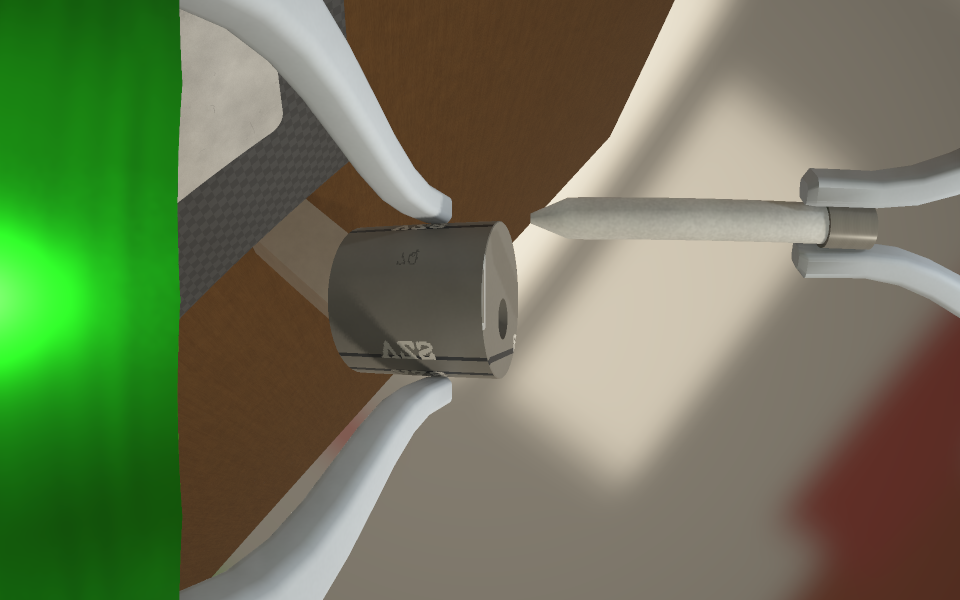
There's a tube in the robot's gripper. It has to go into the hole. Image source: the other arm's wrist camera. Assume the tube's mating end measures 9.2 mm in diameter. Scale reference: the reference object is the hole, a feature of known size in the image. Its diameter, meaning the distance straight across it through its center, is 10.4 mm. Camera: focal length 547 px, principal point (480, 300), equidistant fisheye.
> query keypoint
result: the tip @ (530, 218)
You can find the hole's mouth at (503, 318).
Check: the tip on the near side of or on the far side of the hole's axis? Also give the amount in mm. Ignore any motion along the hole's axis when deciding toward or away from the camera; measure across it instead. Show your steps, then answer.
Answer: Tip at (530, 218), hole at (503, 318)
Gap along the axis ≈ 10.4 mm
Pushed straight in, it lands at (485, 220)
Its miss has a component of 16.1 px to the near side
Scale that way ≈ 1.0 px/mm
Offset = 16.1 / 1.0 = 16.1 mm
=> 16.1 mm to the near side

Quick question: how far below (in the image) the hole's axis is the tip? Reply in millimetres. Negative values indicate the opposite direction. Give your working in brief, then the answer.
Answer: Tip at (530, 218), hole at (503, 318)
Gap along the axis ≈ 10.4 mm
Pushed straight in, it lands at (485, 220)
Its miss has a component of 99.0 px toward the top of the picture
Scale that way ≈ 4.19 px/mm
Offset = 99.0 / 4.19 = 23.6 mm
=> -23.6

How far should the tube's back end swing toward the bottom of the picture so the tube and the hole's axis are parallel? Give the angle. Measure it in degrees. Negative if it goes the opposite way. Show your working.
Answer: Tip at (530, 218)
50 mm back along its center line: (754, 220)
If it were straight, that would be at (757, 216)
The difference has a component of 3.5 px toward the bottom of the picture
At about 4.58 px/mm, that's 3.5 / 4.58 = 0.8 mm
Its back end leans asin(0.8 / 50) = 1° that way, so its tip points toward the top of the picture
=> -1

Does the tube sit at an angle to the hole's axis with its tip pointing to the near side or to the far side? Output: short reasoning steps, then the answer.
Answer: Tip at (530, 218)
50 mm back along its center line: (754, 220)
If it were straight, that would be at (757, 216)
The difference has a component of 3.1 px to the far side
At about 1.11 px/mm, that's 3.1 / 1.11 = 2.8 mm
Its back end leans asin(2.8 / 50) = 3° that way, so its tip points to the near side
=> near side

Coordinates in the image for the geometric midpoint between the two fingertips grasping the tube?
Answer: (799, 223)

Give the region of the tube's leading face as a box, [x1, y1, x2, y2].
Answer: [530, 213, 531, 223]

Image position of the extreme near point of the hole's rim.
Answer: (498, 320)

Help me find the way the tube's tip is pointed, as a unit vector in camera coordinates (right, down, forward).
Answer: [-0.98, -0.01, 0.21]

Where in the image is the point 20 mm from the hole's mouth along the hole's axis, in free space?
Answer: (581, 319)

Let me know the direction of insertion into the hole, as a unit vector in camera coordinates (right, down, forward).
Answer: [-0.96, 0.00, 0.27]

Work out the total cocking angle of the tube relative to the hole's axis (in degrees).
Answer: 3
